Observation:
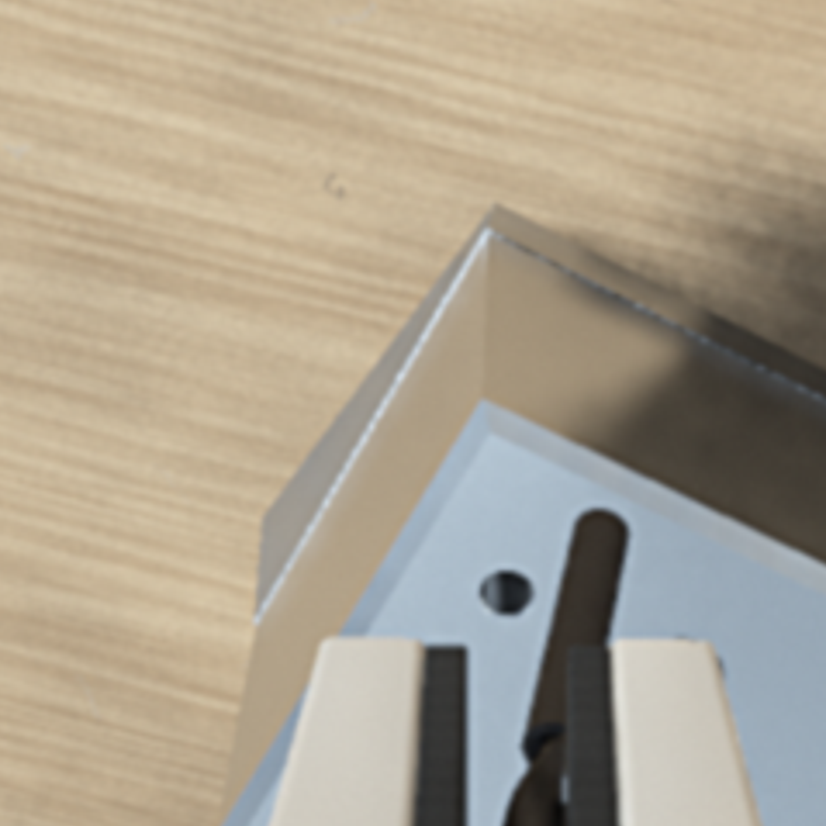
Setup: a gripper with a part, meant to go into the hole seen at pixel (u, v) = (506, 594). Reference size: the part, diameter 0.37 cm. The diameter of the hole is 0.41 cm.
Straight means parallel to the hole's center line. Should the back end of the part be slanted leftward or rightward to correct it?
It should be slanted rightward.
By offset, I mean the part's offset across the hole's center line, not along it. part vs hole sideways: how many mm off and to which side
6.7 mm, right
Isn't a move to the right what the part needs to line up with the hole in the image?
No
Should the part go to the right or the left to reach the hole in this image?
The left
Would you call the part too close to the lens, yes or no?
Yes
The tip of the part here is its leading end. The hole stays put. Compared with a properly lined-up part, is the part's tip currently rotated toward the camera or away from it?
The tip is rotated 2° toward the camera.
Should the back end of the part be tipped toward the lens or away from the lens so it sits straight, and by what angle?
Toward the lens, 2°
